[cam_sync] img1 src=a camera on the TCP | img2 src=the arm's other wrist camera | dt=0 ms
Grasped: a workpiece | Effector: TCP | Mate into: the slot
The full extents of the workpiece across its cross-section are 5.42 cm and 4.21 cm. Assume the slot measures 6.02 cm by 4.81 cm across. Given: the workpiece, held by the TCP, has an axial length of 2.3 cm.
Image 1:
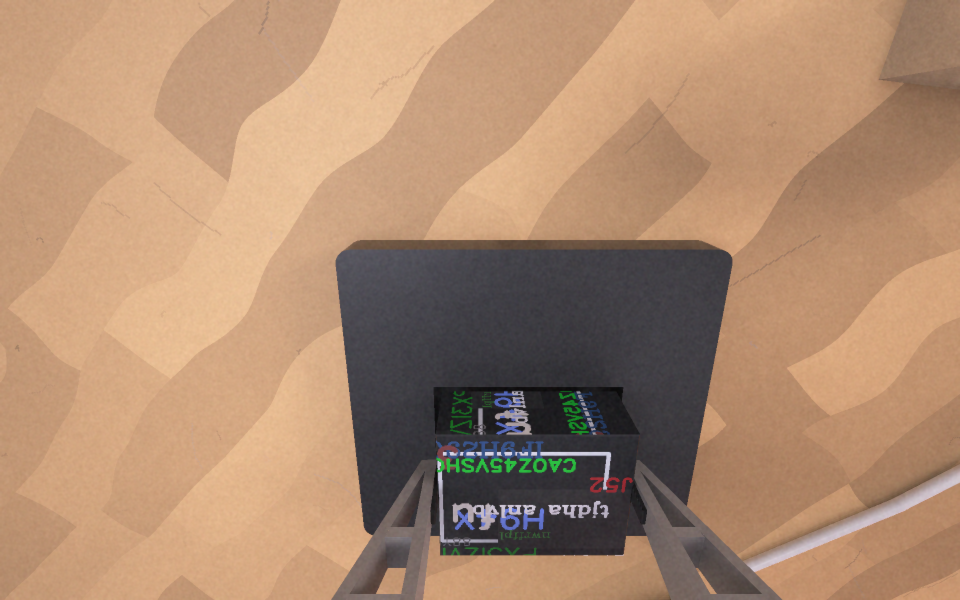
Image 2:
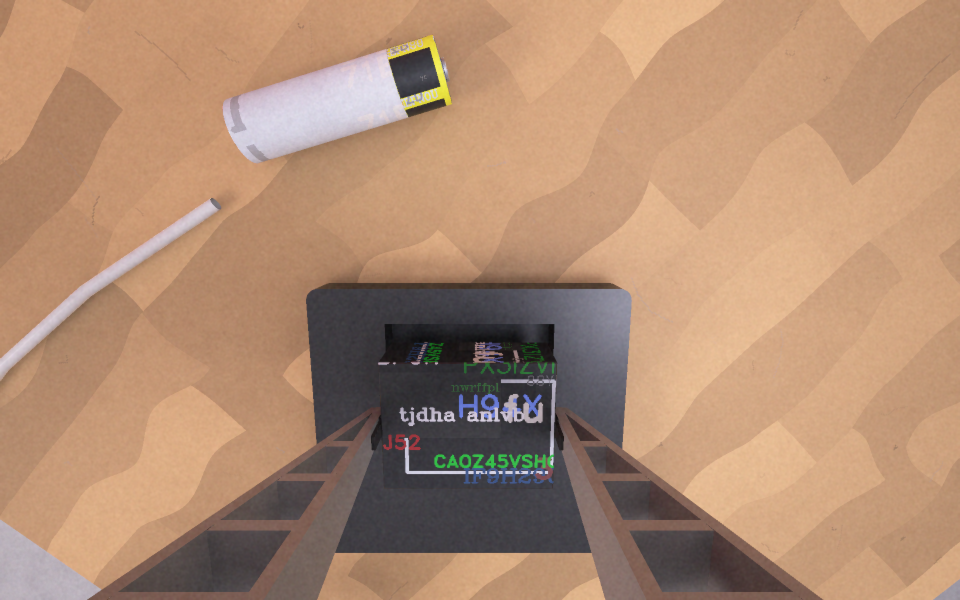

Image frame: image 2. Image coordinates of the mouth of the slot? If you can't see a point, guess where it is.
x=469, y=388
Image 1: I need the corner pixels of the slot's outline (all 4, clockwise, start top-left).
x=433, y=387, x=623, y=387, x=609, y=507, x=438, y=507
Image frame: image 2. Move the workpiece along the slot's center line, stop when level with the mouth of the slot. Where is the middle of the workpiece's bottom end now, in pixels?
x=469, y=396
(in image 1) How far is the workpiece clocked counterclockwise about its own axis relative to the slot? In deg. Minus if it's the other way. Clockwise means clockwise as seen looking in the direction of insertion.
0
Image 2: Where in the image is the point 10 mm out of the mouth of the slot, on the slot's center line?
x=469, y=399
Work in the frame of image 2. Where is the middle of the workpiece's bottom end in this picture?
x=469, y=398
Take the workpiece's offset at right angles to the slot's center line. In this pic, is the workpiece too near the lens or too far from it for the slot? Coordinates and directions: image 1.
Too near
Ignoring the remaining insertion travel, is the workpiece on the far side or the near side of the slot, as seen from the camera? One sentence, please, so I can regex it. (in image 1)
It is on the near side.
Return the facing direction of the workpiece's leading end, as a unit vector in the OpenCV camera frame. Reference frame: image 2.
[0.00, -0.19, 0.98]
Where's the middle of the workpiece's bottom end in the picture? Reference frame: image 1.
x=526, y=447
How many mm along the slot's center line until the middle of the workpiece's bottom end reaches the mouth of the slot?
2.1 mm
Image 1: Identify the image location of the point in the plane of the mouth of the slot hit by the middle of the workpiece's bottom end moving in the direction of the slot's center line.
x=526, y=443
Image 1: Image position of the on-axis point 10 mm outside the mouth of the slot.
x=529, y=471
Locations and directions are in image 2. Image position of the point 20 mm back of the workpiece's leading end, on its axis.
x=468, y=423
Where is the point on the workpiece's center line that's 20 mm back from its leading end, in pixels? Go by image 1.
x=533, y=491
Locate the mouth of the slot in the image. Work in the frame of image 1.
x=525, y=450
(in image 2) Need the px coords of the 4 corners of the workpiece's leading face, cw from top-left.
x=392, y=341, x=546, y=341, x=543, y=452, x=396, y=452
